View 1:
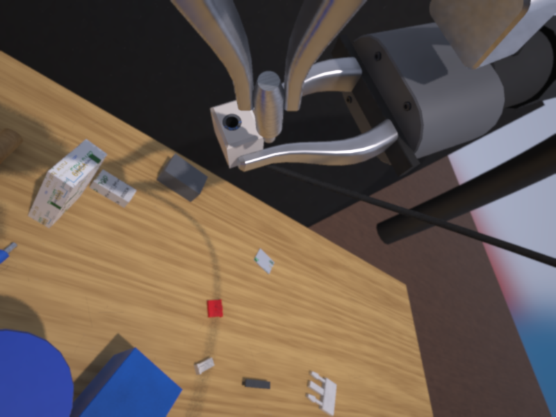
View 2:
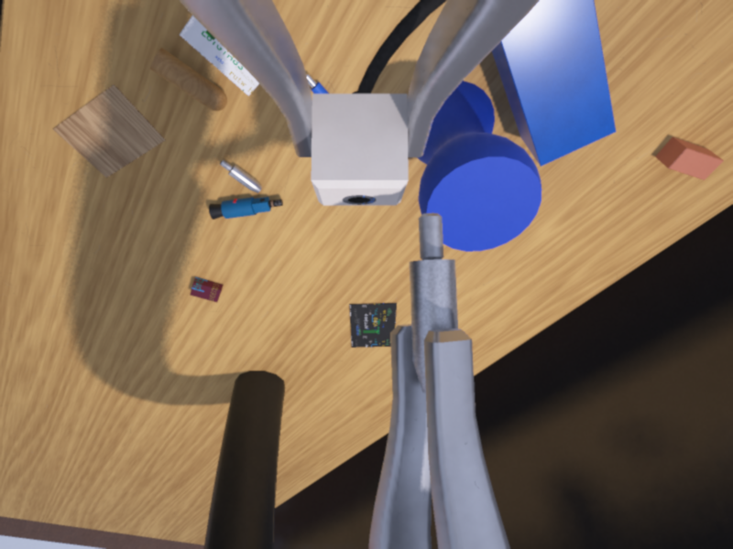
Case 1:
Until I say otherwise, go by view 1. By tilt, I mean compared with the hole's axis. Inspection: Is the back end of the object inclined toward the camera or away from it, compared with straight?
The back end is inclined 4° toward the camera.
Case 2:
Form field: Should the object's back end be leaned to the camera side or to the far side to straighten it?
The back end should be leaned 4° to the far side.
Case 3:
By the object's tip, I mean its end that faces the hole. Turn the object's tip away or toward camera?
toward
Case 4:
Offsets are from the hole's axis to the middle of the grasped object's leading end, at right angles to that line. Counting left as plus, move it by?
16.7 mm
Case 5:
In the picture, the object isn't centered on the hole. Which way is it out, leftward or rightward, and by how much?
Rightward, 16.7 mm
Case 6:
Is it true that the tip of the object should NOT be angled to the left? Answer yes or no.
no
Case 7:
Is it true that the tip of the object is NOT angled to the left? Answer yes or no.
yes
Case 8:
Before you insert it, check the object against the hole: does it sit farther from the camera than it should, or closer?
Closer
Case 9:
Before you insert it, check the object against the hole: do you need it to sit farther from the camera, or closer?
Farther
